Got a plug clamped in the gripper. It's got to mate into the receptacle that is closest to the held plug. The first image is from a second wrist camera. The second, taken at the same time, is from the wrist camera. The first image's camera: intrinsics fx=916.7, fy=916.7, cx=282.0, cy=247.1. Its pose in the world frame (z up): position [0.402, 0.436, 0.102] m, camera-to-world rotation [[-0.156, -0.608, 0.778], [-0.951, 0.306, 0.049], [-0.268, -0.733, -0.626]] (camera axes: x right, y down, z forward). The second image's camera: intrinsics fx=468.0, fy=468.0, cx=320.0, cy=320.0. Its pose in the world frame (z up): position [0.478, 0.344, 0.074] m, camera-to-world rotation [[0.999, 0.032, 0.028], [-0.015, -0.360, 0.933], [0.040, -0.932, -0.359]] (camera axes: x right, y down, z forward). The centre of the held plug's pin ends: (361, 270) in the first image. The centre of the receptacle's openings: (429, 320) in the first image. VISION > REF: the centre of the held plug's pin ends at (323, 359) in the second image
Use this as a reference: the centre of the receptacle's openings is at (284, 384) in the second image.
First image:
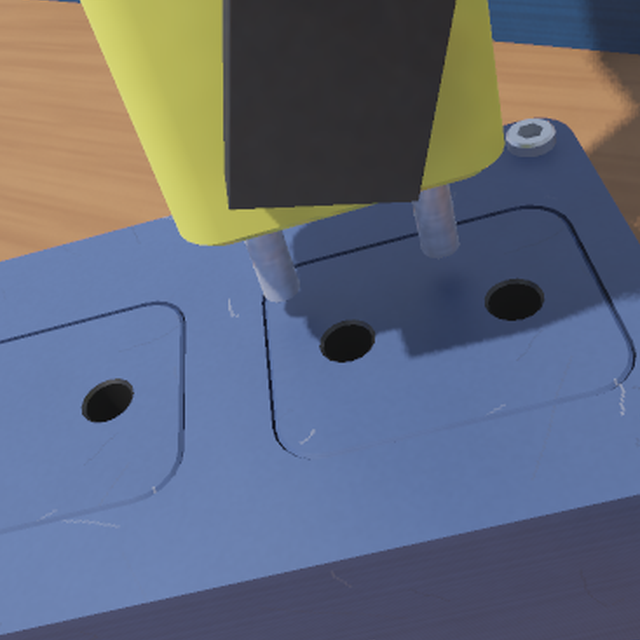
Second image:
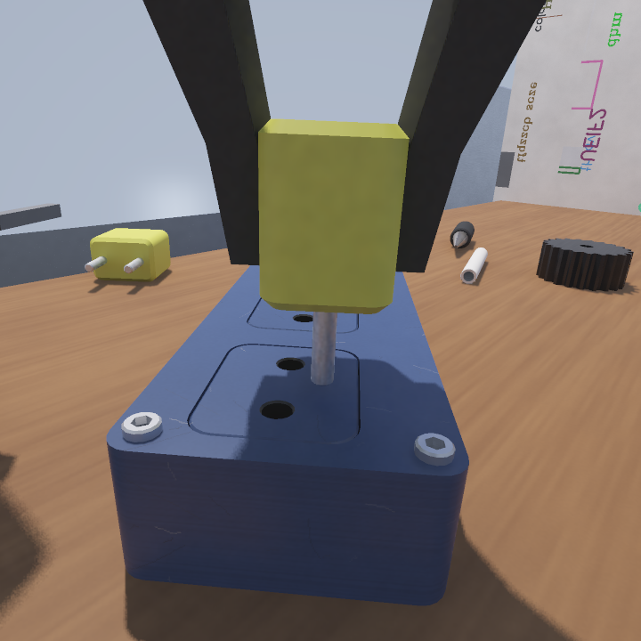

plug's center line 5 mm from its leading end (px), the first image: (352, 238)
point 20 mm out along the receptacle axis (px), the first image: (395, 180)
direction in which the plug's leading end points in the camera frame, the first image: [0.25, 0.74, 0.63]
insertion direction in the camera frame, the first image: [0.27, 0.73, 0.63]
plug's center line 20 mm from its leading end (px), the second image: (327, 268)
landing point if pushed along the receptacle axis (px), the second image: (322, 373)
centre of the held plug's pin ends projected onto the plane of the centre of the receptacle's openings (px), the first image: (367, 289)
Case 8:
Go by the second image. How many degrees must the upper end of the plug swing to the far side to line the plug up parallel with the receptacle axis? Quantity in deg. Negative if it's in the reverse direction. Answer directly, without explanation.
1.1
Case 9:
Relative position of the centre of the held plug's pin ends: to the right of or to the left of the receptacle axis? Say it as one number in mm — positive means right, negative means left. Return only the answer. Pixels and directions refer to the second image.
8
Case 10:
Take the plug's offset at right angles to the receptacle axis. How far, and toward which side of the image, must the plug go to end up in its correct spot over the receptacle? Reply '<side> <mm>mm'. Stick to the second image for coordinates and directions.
left 8mm
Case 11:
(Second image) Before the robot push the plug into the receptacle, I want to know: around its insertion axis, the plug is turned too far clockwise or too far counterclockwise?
Too far counterclockwise
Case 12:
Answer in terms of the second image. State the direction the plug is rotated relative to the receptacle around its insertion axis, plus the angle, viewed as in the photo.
counterclockwise, 2.6°
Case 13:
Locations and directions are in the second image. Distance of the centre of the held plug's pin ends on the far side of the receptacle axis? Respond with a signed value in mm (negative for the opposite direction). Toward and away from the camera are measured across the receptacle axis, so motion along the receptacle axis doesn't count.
5
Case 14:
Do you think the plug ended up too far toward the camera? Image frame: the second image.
No
